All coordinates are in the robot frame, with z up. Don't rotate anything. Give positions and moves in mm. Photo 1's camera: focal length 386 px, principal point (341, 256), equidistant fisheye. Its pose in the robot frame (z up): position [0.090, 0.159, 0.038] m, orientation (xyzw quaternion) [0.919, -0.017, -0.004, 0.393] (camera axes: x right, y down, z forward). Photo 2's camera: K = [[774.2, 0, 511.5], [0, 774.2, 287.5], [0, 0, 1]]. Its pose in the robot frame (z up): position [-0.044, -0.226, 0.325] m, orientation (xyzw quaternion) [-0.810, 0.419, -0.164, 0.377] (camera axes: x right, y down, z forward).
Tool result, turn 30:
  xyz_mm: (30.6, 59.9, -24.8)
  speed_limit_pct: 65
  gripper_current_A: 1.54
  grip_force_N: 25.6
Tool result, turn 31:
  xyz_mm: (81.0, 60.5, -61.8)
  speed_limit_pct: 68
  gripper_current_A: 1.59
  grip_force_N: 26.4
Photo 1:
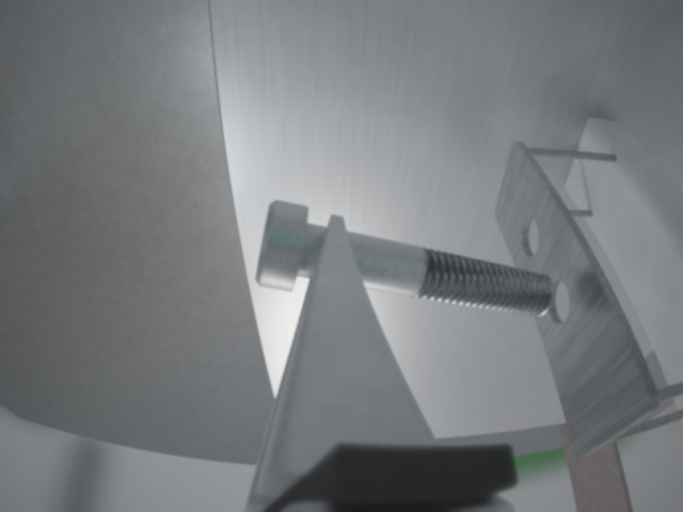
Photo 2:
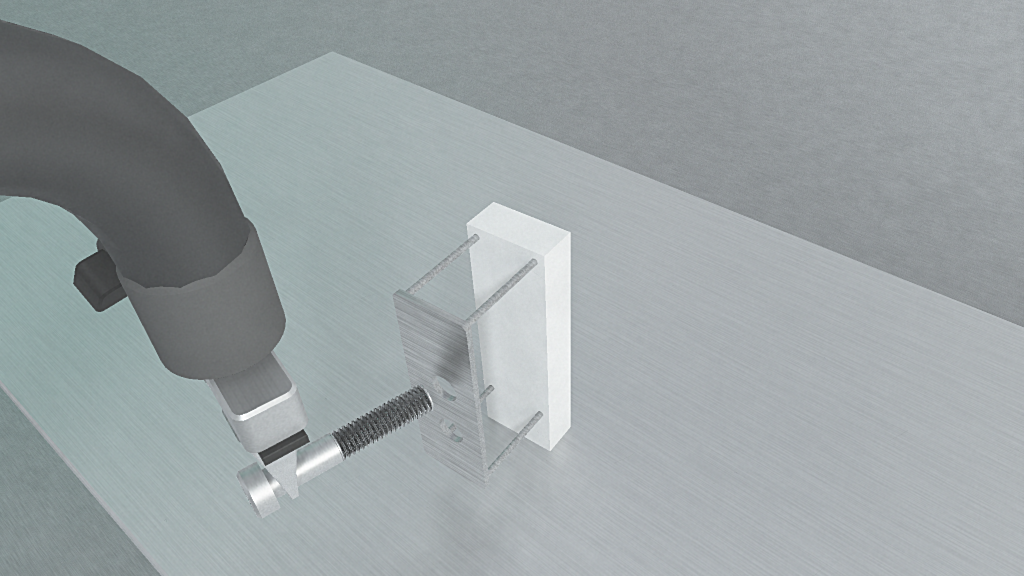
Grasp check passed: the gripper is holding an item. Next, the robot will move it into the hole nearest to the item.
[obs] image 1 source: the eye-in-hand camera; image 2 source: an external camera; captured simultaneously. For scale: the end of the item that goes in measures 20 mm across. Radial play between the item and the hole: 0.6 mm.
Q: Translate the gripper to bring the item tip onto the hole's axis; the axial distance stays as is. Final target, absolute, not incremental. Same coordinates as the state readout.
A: (81.0, 55.1, -61.2)
